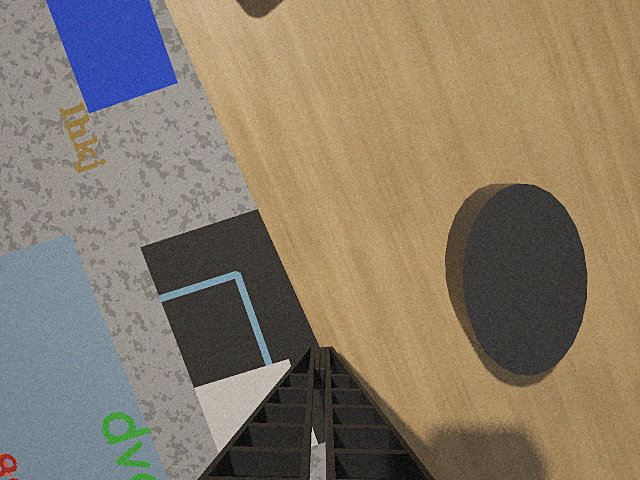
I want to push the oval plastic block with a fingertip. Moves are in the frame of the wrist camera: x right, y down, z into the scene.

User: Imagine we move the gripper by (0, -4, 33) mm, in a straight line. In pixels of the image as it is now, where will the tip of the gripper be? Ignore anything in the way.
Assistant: (320, 328)

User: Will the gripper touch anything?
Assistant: Yes.
